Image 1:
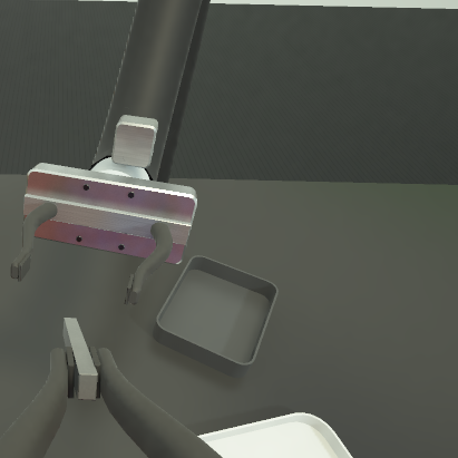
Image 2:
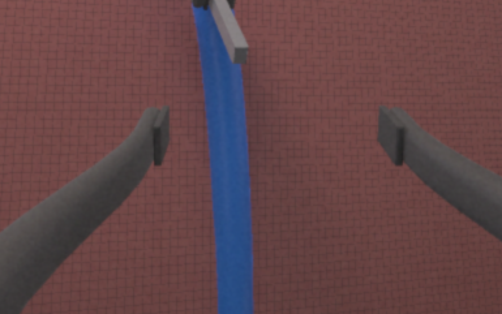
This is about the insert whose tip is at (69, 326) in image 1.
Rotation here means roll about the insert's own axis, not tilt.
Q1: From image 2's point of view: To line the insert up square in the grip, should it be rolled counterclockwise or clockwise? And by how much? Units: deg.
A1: Clockwise, 4 degrees
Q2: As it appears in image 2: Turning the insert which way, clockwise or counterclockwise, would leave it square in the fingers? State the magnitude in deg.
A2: Clockwise, 4 degrees
